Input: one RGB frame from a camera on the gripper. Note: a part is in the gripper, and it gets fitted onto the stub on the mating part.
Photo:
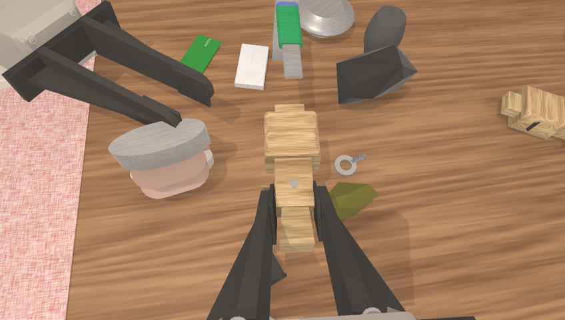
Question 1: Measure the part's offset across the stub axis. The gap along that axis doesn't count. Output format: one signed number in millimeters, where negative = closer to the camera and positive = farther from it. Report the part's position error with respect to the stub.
4.5
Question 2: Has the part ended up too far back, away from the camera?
Yes
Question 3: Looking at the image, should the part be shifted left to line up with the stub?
No
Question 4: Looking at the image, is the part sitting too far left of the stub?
Yes
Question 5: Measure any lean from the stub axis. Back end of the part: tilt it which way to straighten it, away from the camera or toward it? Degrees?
Away from the camera, 2°
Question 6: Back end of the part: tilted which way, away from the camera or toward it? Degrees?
Toward the camera, 2°
